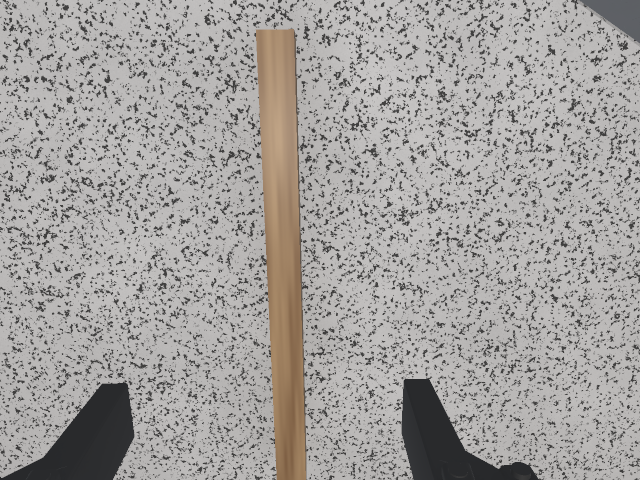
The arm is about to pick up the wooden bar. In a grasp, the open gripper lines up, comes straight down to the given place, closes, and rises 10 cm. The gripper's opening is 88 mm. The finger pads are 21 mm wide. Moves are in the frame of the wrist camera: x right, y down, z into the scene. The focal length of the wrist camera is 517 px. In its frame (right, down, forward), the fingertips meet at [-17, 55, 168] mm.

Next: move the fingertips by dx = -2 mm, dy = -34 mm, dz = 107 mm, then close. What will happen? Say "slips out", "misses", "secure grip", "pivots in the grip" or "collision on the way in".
secure grip
